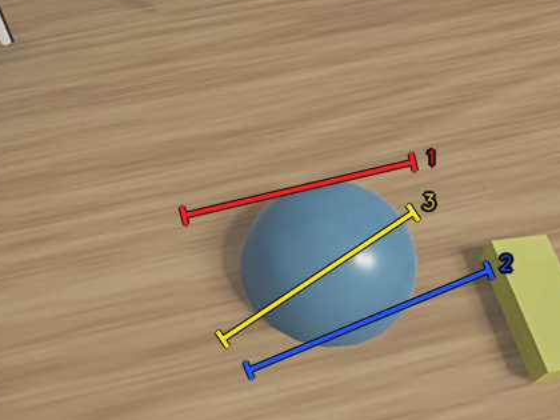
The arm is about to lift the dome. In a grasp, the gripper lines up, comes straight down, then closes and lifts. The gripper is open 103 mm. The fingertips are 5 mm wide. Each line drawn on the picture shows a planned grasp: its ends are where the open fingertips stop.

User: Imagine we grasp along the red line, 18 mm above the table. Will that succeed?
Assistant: No
